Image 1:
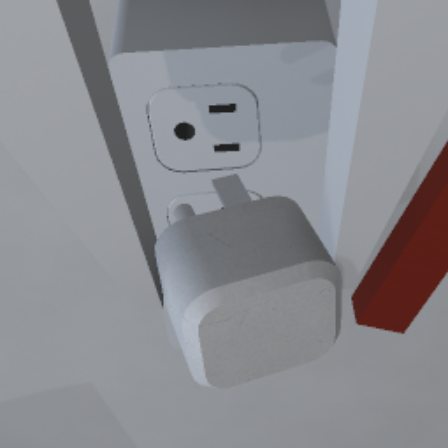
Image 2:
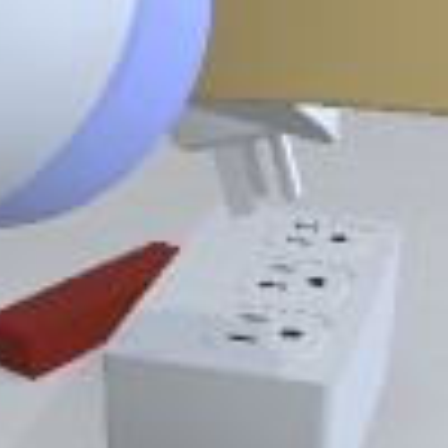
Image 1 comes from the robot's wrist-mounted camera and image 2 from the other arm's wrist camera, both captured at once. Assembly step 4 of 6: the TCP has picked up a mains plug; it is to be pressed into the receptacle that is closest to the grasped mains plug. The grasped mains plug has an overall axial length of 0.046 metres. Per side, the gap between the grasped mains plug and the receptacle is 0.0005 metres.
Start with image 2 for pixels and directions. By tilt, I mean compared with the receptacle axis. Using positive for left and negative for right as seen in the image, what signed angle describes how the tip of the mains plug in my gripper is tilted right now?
-16°
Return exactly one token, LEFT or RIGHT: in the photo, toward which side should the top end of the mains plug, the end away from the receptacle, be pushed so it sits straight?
RIGHT
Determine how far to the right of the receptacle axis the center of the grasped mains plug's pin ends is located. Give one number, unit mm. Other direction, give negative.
0
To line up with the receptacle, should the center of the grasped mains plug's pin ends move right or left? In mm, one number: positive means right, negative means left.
0
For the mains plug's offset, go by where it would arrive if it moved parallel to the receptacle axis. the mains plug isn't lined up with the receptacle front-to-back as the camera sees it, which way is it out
forward, toward the camera
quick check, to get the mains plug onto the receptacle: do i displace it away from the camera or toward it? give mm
away from the camera, 2 mm
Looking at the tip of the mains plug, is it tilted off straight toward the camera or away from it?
Toward
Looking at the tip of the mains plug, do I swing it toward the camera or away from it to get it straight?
Away
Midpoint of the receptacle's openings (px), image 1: (206, 129)
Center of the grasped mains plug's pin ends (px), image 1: (206, 204)
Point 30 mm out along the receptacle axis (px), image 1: (207, 198)
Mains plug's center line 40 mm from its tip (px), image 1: (261, 316)
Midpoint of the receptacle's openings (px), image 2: (267, 330)
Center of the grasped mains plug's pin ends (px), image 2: (271, 202)
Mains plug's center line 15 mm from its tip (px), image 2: (255, 143)
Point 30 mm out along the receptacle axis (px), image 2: (272, 220)
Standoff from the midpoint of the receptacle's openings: 35 mm
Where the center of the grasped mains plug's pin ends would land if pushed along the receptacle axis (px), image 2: (266, 334)
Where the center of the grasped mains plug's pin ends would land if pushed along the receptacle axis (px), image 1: (204, 122)
